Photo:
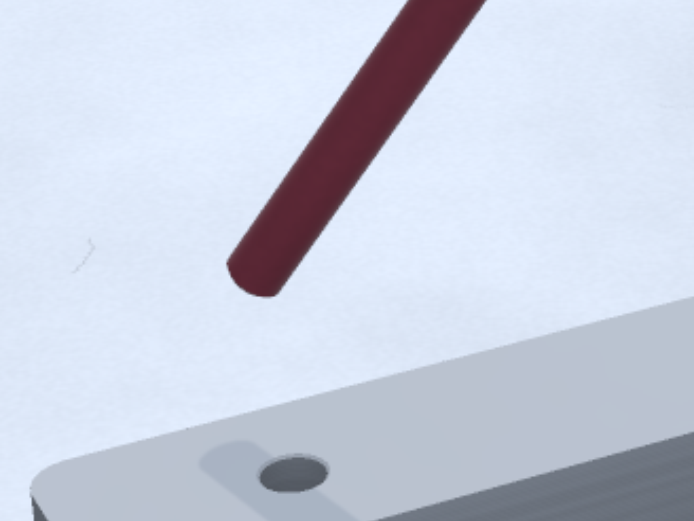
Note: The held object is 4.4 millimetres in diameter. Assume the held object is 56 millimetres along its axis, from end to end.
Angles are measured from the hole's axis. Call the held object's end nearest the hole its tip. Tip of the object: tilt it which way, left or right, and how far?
32° to the right

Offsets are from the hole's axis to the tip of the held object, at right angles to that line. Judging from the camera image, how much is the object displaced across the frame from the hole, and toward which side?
1.8 mm toward the left

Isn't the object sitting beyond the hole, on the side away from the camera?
Yes

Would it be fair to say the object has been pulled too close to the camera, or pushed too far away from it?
pushed

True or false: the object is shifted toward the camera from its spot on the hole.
False

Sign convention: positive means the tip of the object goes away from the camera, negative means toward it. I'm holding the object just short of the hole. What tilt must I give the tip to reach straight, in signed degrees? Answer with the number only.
-12
